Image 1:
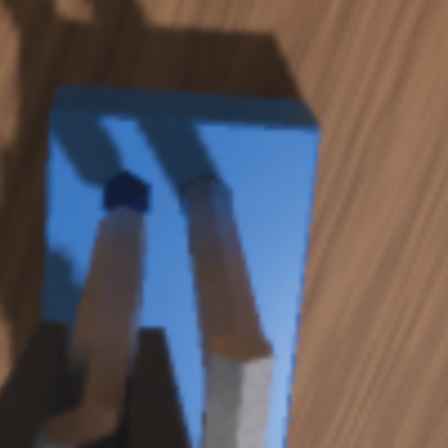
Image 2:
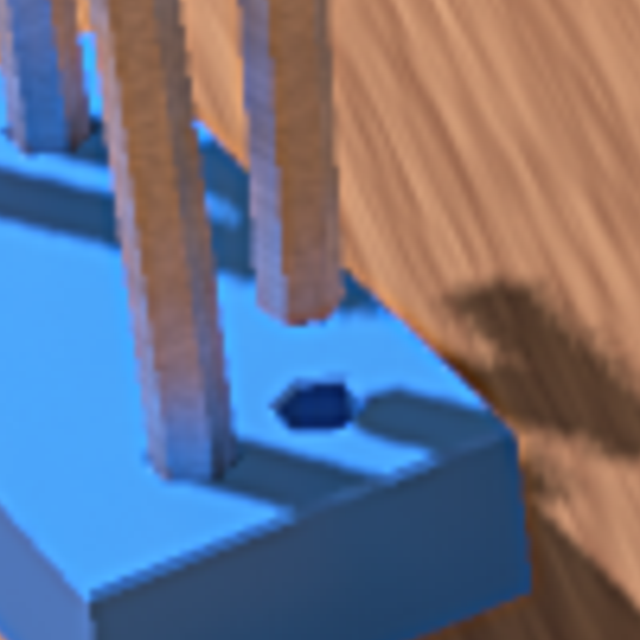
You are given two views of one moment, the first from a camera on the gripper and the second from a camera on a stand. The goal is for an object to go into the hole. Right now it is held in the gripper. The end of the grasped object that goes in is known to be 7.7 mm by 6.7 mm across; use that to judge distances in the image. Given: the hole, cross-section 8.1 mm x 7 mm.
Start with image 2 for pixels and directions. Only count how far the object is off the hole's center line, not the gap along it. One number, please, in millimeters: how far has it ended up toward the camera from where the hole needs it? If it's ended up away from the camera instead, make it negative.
-1.8 mm
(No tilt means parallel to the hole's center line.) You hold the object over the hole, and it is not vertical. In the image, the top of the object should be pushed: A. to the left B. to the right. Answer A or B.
A
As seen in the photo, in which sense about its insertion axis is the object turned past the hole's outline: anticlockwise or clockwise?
anticlockwise
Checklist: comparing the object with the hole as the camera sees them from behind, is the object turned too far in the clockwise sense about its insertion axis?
No
